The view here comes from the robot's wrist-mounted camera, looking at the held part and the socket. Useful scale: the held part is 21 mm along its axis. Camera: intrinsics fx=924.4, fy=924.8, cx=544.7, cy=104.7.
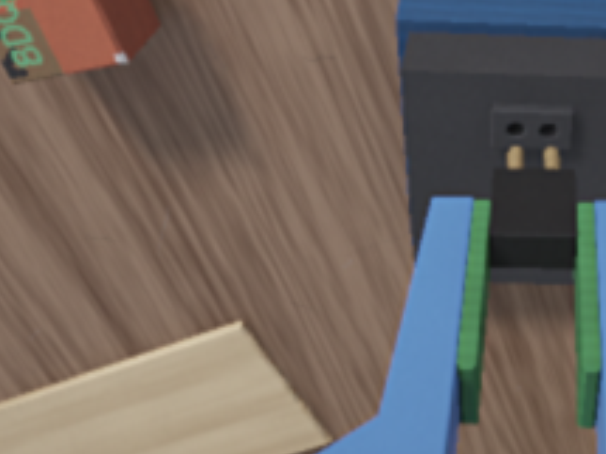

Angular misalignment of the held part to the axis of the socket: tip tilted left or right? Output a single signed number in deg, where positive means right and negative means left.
-1
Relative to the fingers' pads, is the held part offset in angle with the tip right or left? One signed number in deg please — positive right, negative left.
-1
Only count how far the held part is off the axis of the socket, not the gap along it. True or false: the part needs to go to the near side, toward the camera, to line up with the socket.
False
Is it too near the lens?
Yes
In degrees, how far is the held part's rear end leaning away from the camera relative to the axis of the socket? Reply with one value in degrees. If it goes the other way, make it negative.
-2
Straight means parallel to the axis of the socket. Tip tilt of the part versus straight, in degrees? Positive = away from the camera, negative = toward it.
+2°
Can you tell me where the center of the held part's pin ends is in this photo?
(534, 152)
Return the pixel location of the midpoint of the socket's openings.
(532, 131)
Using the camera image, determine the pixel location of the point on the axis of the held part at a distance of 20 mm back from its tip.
(533, 249)
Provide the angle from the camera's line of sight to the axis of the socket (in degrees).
39°
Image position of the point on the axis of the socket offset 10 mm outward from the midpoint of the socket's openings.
(530, 174)
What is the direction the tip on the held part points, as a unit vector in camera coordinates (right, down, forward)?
[-0.01, -0.57, 0.82]
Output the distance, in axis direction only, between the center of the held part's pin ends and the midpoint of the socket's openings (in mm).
8.8 mm
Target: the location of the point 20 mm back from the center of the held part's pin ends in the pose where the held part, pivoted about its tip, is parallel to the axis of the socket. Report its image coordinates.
(530, 253)
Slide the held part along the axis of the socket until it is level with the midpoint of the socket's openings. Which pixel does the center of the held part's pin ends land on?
(535, 115)
